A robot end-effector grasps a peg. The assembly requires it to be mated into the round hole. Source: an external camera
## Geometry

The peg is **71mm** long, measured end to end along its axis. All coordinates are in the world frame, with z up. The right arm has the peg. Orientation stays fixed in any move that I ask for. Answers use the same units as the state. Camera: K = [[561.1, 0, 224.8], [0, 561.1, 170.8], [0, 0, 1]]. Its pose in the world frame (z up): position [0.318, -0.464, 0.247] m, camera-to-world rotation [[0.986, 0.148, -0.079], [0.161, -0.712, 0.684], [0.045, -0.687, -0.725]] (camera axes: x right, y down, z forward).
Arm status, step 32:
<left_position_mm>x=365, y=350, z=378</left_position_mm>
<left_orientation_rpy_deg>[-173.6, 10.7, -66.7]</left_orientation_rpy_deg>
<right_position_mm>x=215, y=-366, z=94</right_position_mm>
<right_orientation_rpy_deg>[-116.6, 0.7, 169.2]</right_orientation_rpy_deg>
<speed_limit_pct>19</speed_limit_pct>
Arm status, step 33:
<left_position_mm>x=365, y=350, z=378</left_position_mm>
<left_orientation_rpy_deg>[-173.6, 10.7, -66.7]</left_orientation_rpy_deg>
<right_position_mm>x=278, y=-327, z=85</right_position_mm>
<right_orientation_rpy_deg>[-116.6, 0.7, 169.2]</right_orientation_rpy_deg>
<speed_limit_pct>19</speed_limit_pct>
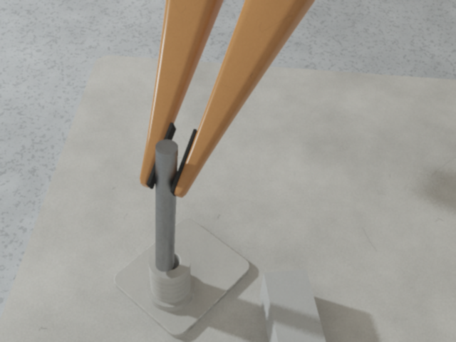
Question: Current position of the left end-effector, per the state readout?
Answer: x=365, y=350, z=378
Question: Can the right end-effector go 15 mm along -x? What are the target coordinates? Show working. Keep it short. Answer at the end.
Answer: Now at x=278, y=-327, z=85
Move by x=-15, y=0, z=0
x: 278 - 15 = 263
y: -327 + 0 = -327
z: 85 + 0 = 85
Answer: x=263, y=-327, z=85
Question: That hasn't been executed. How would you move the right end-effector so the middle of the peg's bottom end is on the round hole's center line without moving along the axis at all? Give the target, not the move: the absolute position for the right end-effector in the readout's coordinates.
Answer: x=279, y=-323, z=85
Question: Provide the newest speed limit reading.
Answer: 19%
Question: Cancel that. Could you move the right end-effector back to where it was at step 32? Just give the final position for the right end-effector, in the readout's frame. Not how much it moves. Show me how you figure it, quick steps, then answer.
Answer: Now at x=278, y=-327, z=85
Move by x=-63, y=-39, z=9
x: 278 - 63 = 215
y: -327 - 39 = -366
z: 85 + 9 = 94
Answer: x=215, y=-366, z=94
